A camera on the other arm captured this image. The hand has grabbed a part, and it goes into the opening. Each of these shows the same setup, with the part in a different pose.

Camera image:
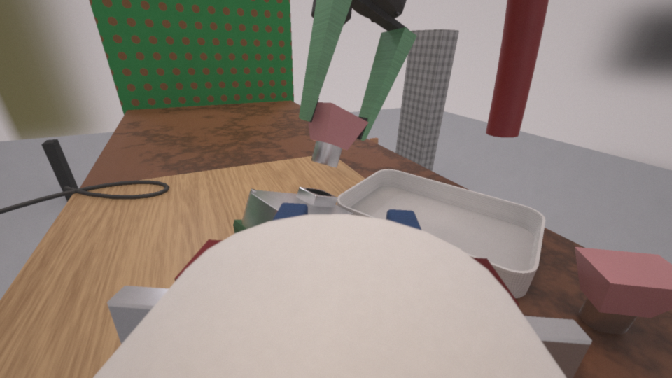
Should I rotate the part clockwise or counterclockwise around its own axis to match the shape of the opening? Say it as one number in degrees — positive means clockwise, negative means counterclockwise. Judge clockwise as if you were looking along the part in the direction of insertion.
-3

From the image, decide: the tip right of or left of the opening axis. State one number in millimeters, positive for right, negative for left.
-4

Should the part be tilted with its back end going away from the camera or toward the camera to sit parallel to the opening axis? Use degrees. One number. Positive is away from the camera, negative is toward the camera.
-6

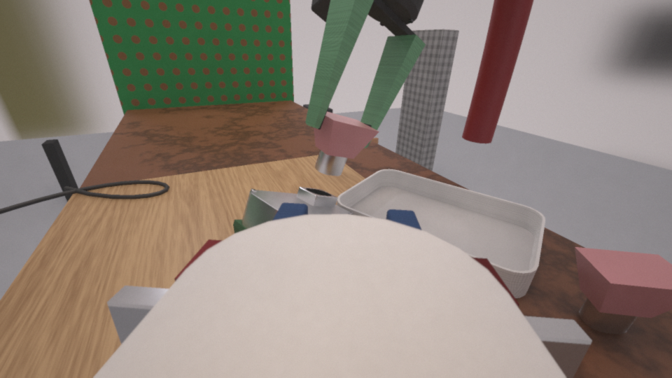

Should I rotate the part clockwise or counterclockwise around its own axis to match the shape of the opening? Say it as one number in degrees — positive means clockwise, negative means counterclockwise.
-9

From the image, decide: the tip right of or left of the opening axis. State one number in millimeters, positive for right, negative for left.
+2

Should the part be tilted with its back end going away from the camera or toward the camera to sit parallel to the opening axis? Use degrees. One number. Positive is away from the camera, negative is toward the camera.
+12

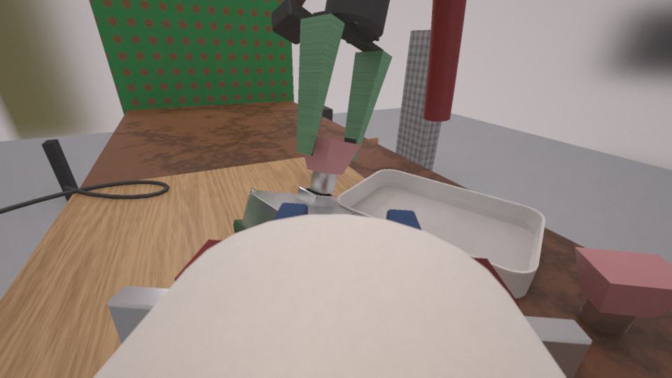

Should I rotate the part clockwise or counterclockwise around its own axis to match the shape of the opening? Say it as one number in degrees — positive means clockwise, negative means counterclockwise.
+8

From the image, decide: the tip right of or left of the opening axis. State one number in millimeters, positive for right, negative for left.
+2

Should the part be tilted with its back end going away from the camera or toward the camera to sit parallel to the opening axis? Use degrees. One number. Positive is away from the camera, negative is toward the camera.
0

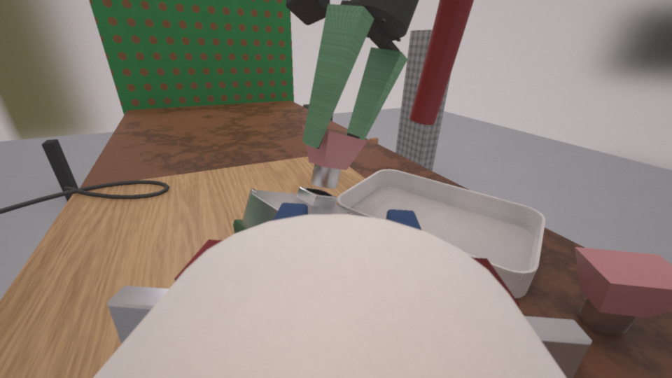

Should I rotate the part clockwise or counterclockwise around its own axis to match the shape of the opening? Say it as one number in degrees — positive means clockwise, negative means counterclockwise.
-2

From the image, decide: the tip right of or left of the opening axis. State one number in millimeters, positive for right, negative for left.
+2

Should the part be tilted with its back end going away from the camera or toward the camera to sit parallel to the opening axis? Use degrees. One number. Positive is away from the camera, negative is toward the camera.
+1

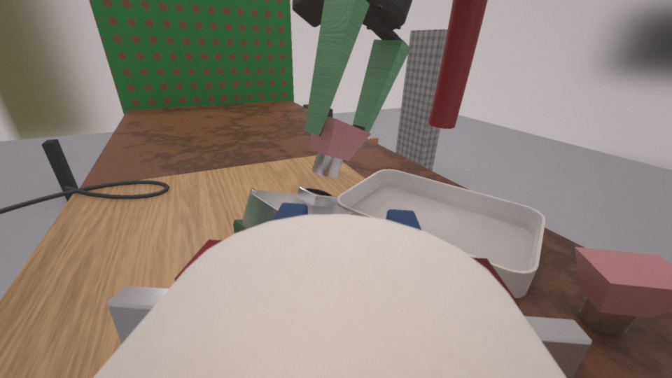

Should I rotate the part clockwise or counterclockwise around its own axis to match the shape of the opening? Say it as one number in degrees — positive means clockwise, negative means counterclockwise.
0

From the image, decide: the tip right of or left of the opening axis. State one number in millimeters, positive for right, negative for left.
0

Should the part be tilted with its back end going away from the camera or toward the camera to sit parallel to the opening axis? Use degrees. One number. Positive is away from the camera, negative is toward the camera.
0
